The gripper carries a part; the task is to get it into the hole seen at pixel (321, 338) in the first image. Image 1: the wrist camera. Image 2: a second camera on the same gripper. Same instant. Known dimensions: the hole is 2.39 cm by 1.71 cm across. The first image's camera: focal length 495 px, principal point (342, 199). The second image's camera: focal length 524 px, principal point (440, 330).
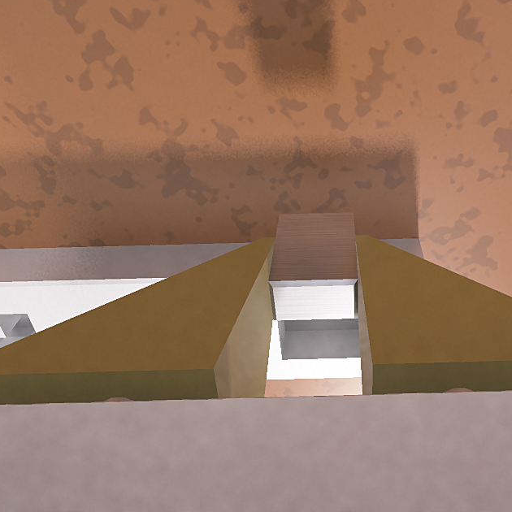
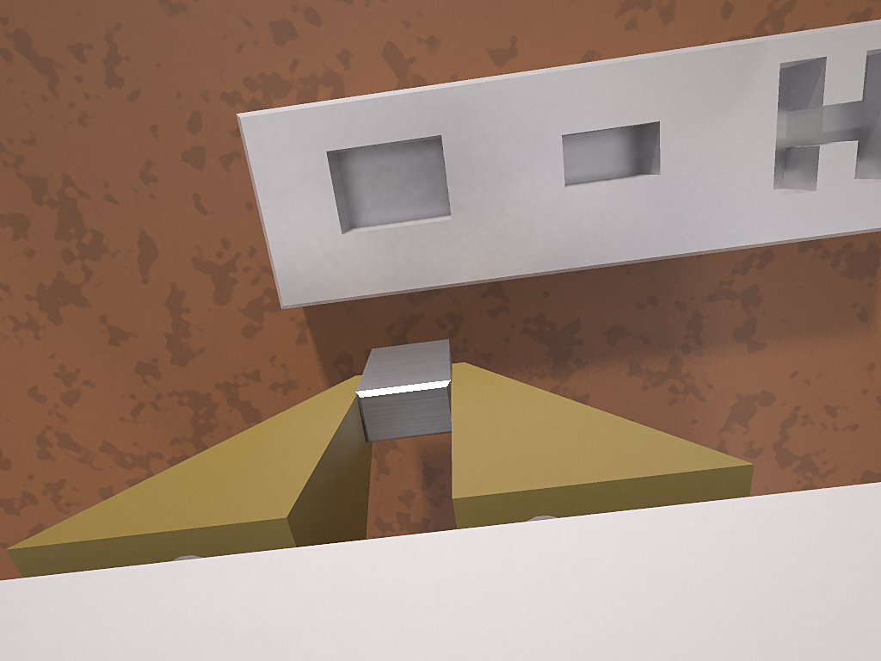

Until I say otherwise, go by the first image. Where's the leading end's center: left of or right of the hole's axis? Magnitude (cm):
0.19 cm left

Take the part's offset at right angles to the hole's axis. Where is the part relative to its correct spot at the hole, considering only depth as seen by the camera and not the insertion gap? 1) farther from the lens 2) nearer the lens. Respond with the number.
2

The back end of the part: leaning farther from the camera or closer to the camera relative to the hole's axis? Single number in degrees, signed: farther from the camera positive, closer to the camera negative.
0

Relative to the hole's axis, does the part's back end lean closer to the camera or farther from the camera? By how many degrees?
0°

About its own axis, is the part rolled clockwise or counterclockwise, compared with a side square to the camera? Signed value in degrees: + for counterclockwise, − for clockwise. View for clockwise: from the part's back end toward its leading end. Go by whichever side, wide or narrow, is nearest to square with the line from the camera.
5
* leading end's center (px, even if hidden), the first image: (317, 229)
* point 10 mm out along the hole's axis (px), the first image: (320, 367)
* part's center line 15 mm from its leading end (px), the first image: (315, 269)
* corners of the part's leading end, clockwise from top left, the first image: (283, 215), (349, 213), (350, 243), (286, 245)
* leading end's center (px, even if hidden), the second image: (413, 364)
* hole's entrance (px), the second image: (390, 186)
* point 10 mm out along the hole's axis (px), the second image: (385, 187)
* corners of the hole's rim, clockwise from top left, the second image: (326, 151), (441, 134), (451, 219), (341, 234)
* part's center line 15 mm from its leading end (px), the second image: (410, 391)
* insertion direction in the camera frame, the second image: [0.00, -0.30, 0.95]
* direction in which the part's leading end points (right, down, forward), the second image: [0.00, -0.30, 0.95]
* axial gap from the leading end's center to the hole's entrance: 0.18 cm
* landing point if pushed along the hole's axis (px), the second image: (414, 361)
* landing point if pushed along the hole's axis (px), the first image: (317, 225)

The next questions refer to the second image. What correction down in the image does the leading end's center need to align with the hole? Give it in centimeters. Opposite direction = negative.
-3.92

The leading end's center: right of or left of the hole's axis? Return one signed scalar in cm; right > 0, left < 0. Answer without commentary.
0.44
